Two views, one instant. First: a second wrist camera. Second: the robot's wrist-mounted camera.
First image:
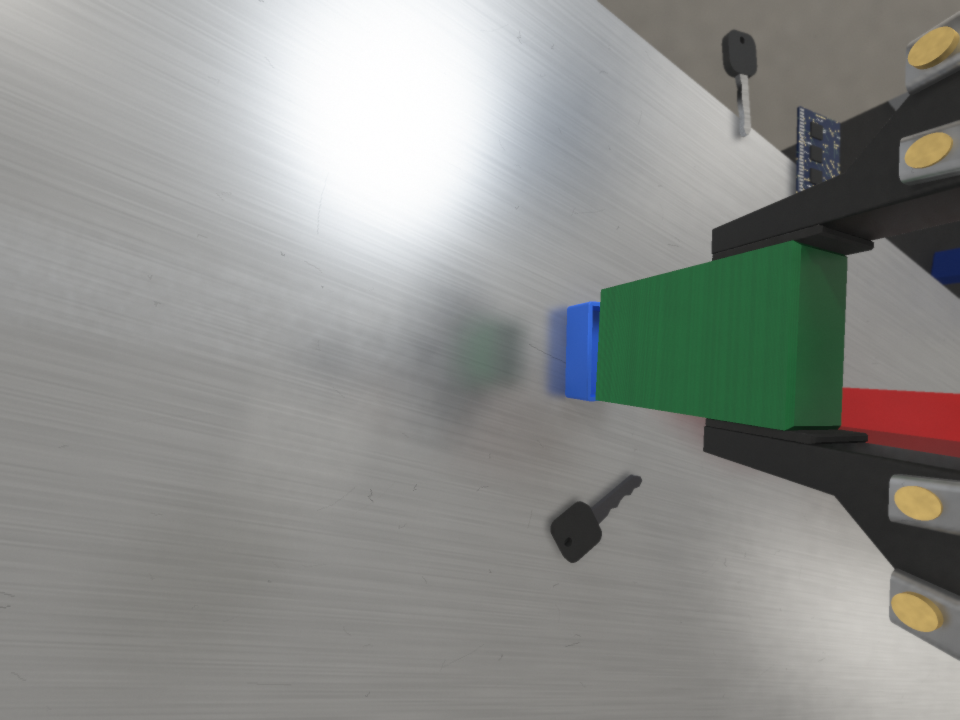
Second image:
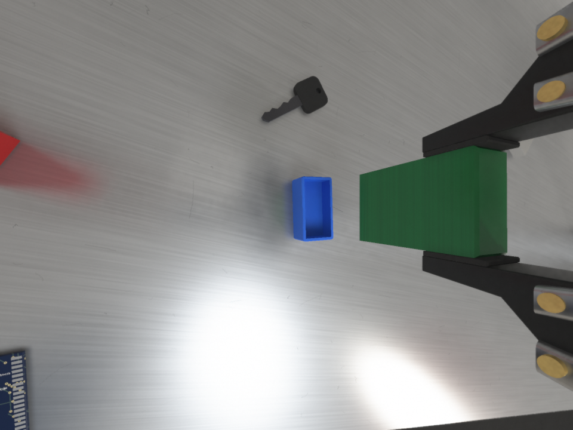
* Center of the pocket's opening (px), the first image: [609, 352]
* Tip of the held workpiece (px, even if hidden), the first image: [617, 346]
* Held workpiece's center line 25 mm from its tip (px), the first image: [681, 344]
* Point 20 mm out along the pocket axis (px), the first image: [647, 350]
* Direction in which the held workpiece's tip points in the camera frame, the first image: [-0.36, 0.00, 0.93]
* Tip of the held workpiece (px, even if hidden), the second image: [370, 207]
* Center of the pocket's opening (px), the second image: [318, 208]
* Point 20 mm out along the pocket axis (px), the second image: [335, 207]
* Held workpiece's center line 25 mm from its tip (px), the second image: [409, 206]
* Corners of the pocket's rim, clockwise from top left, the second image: [304, 179], [329, 179], [331, 236], [305, 238]
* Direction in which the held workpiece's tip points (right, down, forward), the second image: [-0.36, 0.00, 0.93]
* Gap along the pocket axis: 25.9 mm
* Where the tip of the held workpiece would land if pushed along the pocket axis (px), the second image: [343, 209]
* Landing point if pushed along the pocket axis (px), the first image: [571, 348]
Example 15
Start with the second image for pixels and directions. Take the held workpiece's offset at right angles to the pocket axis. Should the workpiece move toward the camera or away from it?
toward
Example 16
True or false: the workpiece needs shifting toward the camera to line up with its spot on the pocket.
True
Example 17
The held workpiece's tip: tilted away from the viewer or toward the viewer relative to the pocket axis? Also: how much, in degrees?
0°
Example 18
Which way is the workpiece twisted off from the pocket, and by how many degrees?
Clockwise, 2°
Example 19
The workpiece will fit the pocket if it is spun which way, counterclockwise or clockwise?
counterclockwise
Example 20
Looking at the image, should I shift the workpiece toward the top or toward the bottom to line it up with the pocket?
Shift it toward the top of the image.
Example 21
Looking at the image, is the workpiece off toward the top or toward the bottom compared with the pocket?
It's off toward the bottom of the image.
